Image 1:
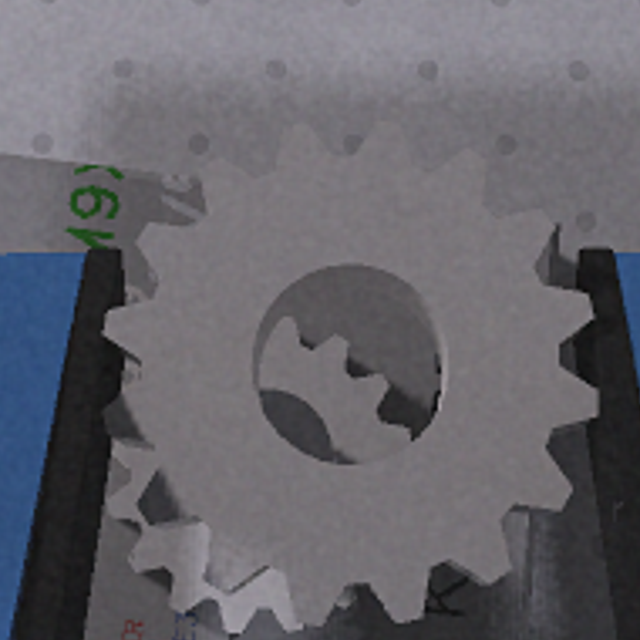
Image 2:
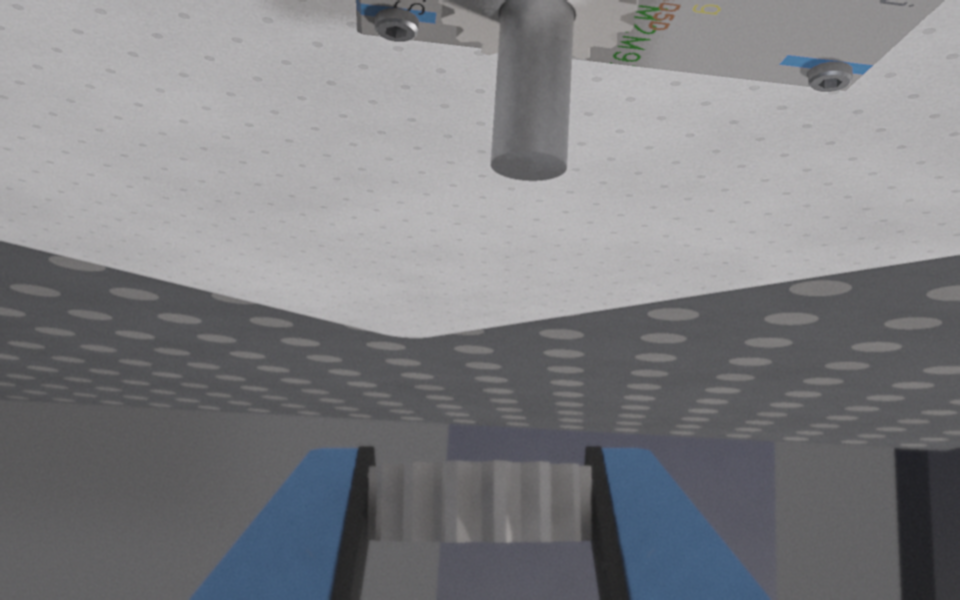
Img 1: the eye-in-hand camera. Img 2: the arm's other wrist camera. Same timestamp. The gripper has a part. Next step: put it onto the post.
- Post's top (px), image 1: (267, 456)
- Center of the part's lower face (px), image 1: (350, 379)
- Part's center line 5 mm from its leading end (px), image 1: (350, 368)
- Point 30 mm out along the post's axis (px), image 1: (282, 421)
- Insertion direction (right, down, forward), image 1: [-0.07, 0.31, 0.95]
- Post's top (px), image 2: (528, 166)
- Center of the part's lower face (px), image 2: (480, 467)
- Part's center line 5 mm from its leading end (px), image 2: (480, 518)
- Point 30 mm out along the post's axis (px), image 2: (512, 444)
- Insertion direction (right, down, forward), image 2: [0.07, -0.97, 0.24]
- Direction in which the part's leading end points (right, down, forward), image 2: [0.00, -0.97, 0.24]
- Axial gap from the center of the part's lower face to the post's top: 32 mm
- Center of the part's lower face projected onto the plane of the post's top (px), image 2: (499, 171)
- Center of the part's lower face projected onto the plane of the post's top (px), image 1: (317, 427)
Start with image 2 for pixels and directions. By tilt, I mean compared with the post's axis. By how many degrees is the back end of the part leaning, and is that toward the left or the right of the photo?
4°, toward the right.
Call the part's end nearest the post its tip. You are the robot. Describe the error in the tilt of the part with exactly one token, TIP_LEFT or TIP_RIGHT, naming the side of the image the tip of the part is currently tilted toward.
TIP_LEFT
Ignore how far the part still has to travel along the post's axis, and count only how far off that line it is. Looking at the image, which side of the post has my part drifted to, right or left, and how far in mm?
Left, 3 mm
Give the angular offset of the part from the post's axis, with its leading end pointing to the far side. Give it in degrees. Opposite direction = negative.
0
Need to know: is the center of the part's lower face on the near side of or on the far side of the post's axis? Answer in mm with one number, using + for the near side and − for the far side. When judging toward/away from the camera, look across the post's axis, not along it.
-2
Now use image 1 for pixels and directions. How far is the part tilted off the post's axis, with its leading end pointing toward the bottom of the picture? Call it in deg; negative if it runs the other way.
0
